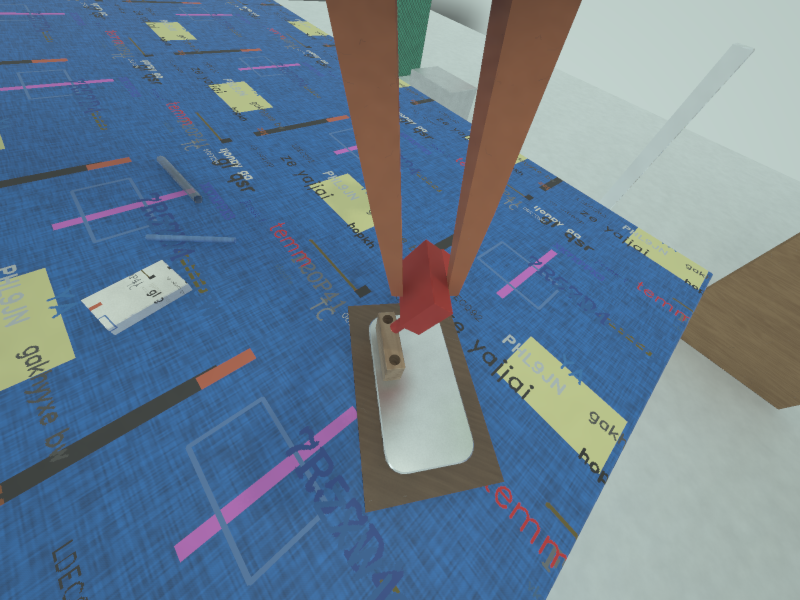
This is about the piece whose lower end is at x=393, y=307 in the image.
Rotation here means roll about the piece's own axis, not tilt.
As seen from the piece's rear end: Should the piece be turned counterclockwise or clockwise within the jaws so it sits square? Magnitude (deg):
clockwise, 3°
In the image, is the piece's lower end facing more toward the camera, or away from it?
away
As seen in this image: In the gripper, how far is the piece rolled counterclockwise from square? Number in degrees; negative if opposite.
3
